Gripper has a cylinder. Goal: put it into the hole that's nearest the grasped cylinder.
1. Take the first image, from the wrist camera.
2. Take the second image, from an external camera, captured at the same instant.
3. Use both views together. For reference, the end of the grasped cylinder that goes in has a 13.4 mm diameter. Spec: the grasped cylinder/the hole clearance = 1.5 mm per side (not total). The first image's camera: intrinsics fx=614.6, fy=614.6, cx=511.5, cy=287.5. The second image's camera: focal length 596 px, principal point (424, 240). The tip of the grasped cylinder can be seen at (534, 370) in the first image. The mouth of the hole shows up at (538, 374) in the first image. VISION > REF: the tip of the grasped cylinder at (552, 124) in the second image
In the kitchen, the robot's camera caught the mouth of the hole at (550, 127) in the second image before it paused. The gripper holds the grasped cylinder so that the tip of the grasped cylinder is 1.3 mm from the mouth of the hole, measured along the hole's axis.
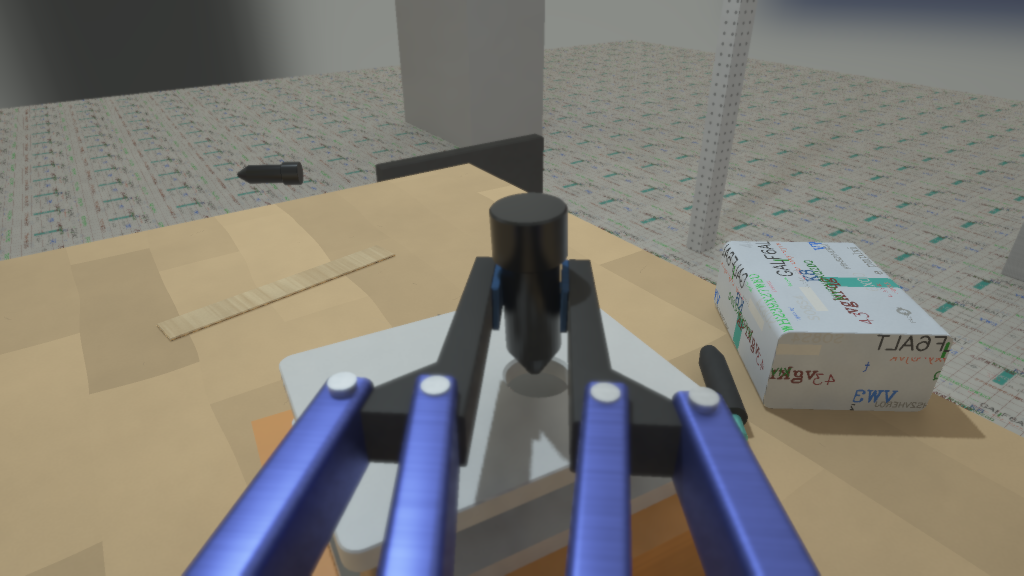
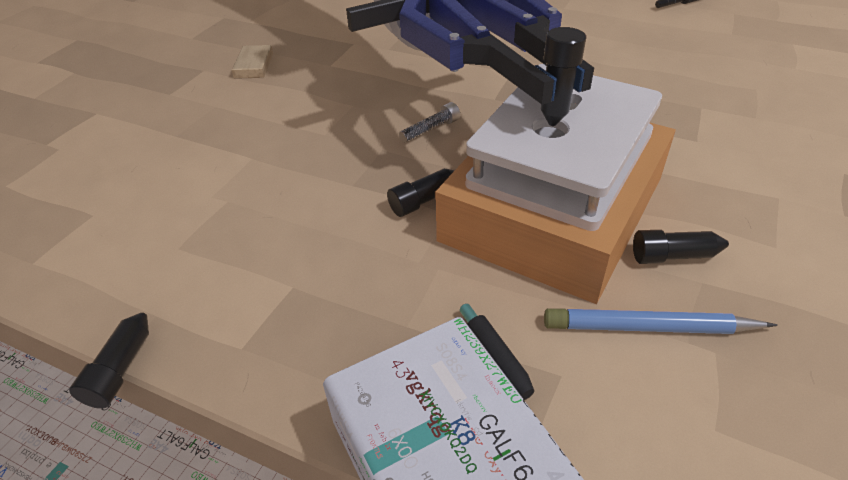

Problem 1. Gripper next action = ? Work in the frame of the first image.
Tilt the cylinder's top 2.7° to the right, pivoting on its leading end. Then guide it straight in.
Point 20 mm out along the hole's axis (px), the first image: (539, 305)
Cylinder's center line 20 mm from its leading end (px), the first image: (531, 302)
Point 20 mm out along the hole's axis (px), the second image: (555, 89)
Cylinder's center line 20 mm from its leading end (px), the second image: (558, 85)
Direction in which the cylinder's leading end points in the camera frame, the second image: [0.00, 0.75, 0.66]
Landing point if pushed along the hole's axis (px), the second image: (552, 126)
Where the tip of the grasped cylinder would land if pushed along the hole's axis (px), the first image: (534, 374)
